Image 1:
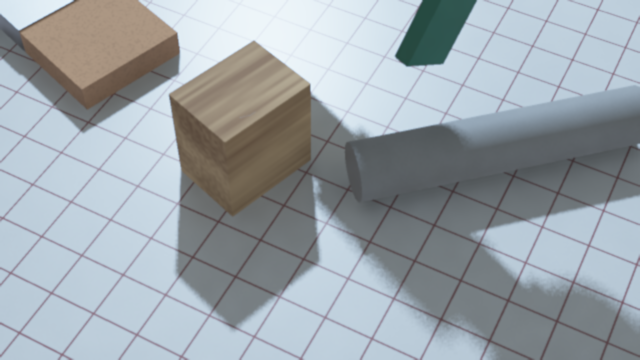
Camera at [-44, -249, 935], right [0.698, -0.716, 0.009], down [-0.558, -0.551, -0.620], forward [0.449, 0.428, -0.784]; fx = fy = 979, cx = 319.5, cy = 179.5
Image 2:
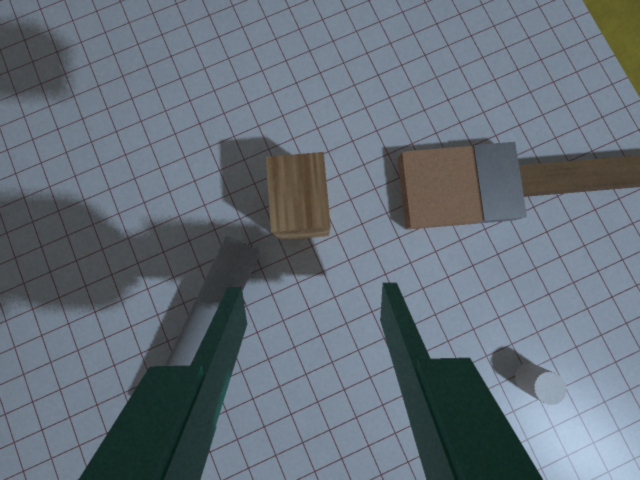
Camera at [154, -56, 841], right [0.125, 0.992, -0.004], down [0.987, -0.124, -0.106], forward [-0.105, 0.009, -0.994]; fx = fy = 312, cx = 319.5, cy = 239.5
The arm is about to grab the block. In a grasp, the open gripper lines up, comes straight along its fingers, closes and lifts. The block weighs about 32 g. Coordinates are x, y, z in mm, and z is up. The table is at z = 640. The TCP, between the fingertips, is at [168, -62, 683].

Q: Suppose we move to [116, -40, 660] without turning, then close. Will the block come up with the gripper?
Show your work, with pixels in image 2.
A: Open fingertips: [283, 207] and [398, 204]
Their height above the table: 20 mm
Way in: a finger hits the block at [271, 231].
Answer: No.
